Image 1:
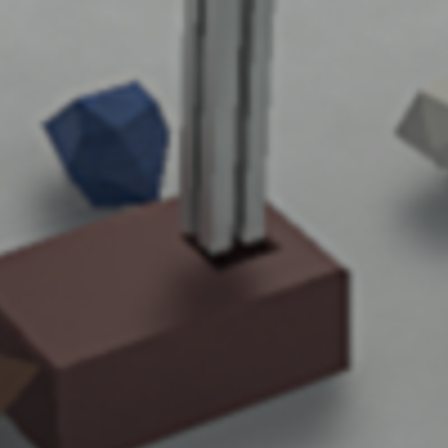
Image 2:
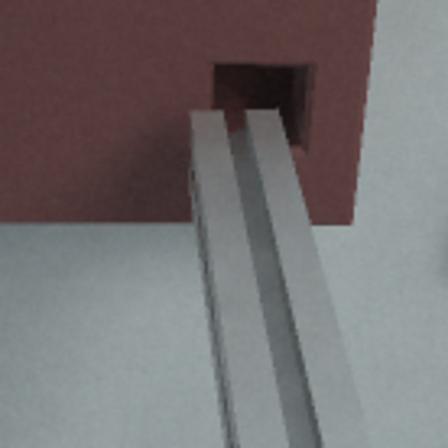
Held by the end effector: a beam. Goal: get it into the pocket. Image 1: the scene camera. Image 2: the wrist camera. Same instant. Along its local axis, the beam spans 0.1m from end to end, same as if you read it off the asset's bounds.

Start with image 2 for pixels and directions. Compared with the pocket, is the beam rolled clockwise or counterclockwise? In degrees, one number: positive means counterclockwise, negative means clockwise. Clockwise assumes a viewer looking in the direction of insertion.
1

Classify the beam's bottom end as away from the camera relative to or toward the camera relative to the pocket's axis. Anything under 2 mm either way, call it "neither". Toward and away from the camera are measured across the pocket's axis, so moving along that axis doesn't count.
Away

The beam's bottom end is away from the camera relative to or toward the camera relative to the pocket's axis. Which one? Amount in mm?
2.9 mm away

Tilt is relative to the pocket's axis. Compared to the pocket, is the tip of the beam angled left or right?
Left.

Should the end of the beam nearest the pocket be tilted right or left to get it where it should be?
right
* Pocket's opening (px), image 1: (230, 242)
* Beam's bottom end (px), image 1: (220, 230)
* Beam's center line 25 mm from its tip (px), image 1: (224, 139)
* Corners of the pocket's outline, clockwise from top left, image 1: (183, 236), (241, 216), (276, 248), (218, 268)
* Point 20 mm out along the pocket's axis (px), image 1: (229, 171)
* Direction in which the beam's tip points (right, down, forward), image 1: [-0.04, 0.78, 0.63]
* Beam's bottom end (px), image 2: (233, 148)
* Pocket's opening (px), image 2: (258, 110)
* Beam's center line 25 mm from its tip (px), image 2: (249, 229)
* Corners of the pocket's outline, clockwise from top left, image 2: (213, 67), (308, 69), (301, 150), (210, 149)
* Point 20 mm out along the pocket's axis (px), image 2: (267, 168)
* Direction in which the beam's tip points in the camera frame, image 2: [-0.13, -0.49, 0.86]
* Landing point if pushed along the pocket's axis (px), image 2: (231, 127)
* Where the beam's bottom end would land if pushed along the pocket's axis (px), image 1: (221, 255)
